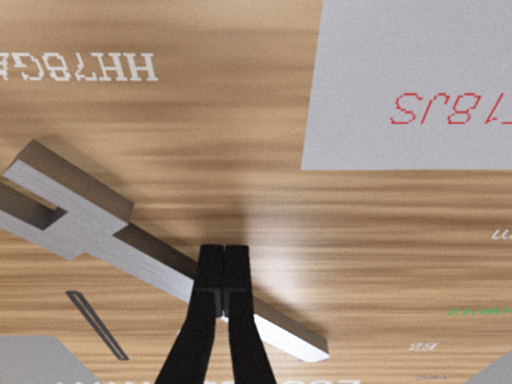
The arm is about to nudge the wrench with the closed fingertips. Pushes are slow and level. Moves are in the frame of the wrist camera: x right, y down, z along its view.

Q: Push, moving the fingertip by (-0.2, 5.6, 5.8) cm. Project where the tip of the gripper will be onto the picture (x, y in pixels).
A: (231, 342)

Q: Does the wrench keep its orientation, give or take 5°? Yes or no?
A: No
